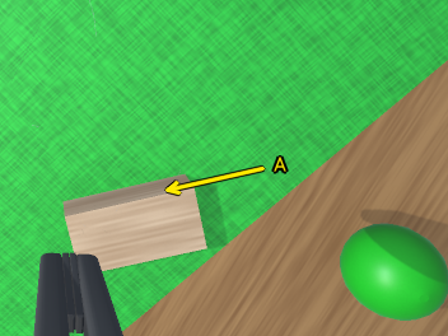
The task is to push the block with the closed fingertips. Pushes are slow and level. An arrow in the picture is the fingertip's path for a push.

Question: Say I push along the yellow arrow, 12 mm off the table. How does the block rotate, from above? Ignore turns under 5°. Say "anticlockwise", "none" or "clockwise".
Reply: anticlockwise
